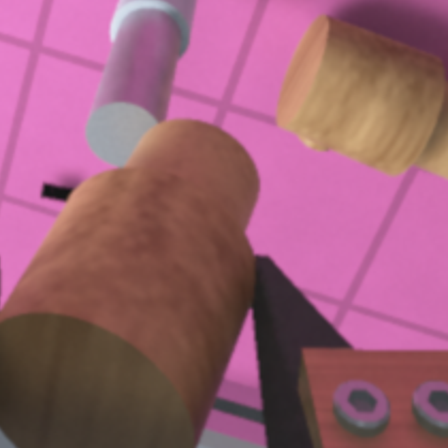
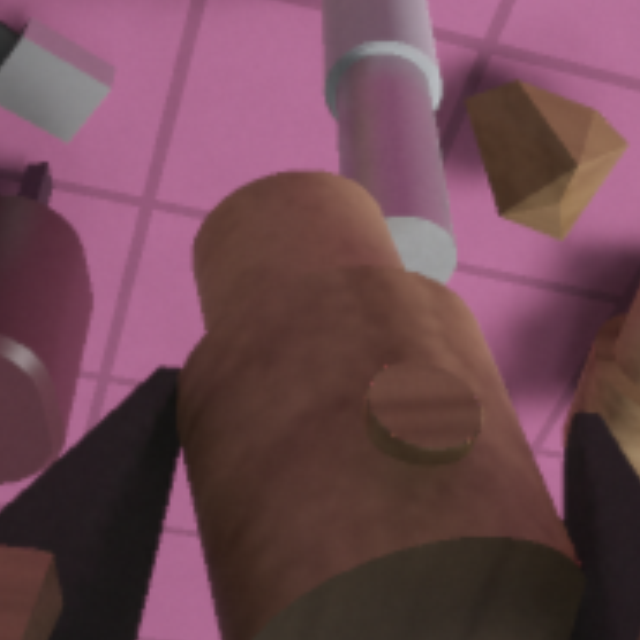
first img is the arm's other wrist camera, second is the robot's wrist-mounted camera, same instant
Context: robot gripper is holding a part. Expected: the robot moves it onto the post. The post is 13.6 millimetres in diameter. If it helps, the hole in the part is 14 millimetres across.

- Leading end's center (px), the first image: (196, 173)
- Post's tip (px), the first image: (123, 135)
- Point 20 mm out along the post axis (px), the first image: (103, 210)
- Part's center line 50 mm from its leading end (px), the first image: (82, 403)
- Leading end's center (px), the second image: (289, 246)
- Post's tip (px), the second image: (400, 260)
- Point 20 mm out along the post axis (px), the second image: (413, 386)
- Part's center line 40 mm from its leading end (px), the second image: (381, 540)
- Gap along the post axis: 2.8 mm
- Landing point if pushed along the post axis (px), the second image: (289, 230)
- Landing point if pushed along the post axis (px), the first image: (197, 163)
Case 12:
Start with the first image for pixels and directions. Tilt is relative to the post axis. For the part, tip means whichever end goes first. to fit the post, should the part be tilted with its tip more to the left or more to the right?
left
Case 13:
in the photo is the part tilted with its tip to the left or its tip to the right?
right
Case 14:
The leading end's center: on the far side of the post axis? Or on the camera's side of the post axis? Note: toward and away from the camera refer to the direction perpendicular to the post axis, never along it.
Far side
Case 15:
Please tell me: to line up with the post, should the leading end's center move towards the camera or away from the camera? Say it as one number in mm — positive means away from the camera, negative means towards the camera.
-2.5
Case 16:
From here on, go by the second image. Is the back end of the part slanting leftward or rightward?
It slants rightward.
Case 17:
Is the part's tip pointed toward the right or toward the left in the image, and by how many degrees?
Toward the left, 12°
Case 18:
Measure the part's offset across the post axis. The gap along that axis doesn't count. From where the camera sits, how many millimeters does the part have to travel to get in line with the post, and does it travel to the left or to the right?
12.8 mm, to the right
